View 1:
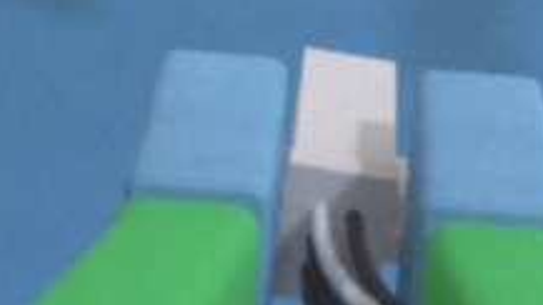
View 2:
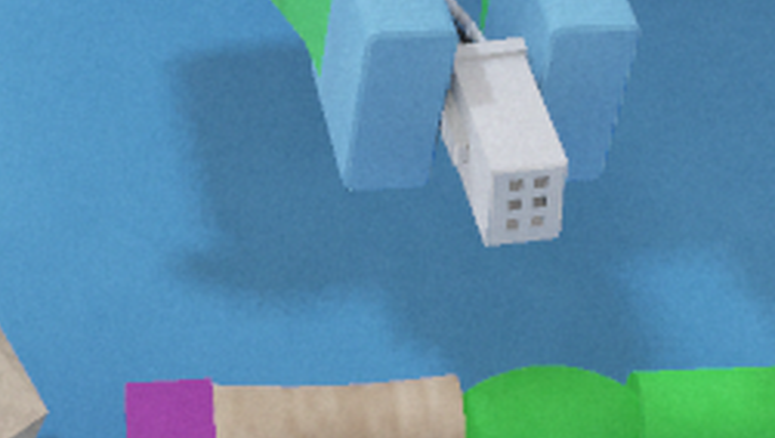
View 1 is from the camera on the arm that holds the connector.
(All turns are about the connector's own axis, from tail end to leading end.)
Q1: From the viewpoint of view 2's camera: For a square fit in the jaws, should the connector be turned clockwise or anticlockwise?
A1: Clockwise

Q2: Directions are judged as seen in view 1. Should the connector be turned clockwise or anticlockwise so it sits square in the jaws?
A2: Anticlockwise

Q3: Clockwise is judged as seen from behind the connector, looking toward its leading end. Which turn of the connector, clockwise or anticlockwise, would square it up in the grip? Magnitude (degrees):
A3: Anticlockwise, 5.6°
